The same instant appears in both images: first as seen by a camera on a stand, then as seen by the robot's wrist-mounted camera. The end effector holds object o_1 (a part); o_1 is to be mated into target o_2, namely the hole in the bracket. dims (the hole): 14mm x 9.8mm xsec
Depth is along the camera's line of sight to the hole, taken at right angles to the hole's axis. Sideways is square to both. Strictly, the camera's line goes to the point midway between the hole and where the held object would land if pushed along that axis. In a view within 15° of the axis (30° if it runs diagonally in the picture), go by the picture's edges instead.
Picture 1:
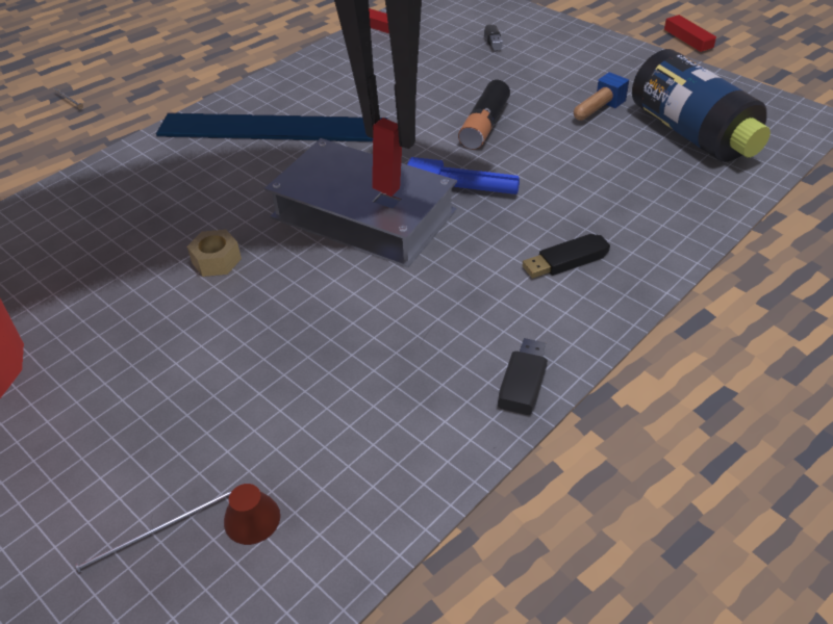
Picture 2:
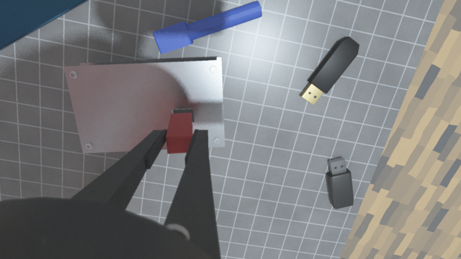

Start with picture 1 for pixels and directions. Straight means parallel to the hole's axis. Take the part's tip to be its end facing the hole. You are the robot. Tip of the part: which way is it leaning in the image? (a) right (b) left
b
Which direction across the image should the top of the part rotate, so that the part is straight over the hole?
Left
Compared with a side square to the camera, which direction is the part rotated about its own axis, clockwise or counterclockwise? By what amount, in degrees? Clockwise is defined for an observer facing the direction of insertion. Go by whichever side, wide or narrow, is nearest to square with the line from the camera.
Clockwise, 32°
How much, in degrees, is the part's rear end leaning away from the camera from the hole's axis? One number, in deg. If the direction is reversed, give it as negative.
-3
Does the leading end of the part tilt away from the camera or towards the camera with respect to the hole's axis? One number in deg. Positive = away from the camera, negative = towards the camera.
+3
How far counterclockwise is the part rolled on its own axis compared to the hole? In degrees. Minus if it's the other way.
-2
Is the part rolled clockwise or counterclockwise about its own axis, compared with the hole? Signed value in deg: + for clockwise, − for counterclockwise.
+2
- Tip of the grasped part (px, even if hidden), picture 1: x=386, y=189
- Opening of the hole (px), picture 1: x=386, y=200
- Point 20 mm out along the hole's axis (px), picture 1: x=384, y=172
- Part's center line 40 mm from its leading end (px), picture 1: x=388, y=133
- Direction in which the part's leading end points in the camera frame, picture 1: [-0.06, 0.66, 0.75]
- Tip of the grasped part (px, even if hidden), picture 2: x=181, y=119
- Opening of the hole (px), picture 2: x=183, y=116
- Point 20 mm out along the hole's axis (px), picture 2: x=179, y=125
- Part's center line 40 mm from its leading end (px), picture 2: x=180, y=141
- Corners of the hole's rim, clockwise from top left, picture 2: x=172, y=109, x=193, y=109, x=194, y=122, x=174, y=123
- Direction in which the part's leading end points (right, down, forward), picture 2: [-0.14, -0.32, 0.94]
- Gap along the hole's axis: 8.1 mm
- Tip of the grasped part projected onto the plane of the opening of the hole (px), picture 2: x=183, y=116
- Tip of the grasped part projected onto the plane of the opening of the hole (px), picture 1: x=386, y=200
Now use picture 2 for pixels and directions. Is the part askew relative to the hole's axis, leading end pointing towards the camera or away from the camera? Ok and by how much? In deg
Away, 3°
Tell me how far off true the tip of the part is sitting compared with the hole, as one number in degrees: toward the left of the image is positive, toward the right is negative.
6°
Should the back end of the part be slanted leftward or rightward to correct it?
It should be slanted leftward.
